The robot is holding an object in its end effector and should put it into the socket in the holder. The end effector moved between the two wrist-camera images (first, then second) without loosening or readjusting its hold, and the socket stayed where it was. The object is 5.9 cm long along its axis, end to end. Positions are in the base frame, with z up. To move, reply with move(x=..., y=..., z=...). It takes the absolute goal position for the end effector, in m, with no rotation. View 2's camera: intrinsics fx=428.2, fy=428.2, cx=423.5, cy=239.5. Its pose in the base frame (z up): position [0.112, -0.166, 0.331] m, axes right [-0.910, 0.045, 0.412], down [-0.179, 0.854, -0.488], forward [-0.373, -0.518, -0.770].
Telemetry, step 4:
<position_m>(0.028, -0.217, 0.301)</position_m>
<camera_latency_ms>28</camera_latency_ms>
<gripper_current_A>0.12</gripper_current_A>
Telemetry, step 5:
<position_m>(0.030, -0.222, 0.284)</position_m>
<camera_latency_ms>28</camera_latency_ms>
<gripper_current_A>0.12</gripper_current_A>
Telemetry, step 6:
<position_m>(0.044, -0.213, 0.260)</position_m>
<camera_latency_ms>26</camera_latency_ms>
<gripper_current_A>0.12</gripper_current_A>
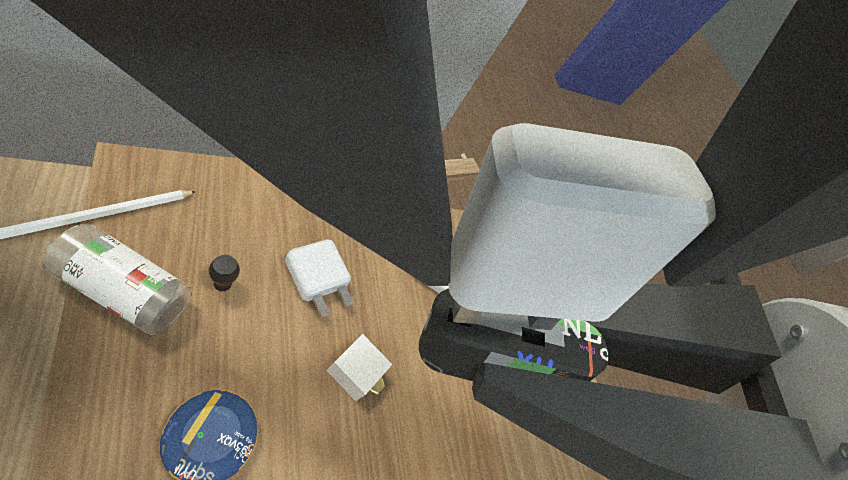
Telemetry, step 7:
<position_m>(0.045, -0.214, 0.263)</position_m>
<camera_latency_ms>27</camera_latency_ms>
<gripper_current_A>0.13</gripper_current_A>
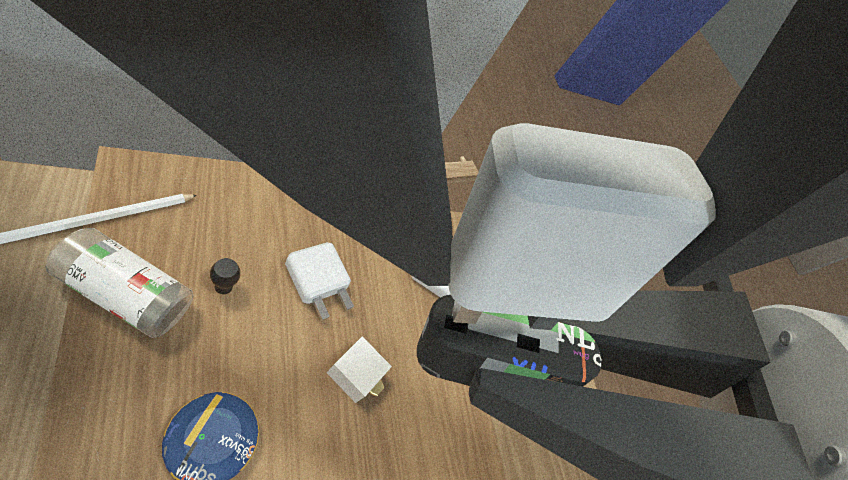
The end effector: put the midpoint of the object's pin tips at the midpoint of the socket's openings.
move(x=0.043, y=-0.213, z=0.255)
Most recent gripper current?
0.13 A
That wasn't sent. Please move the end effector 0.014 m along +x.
move(x=0.059, y=-0.214, z=0.263)
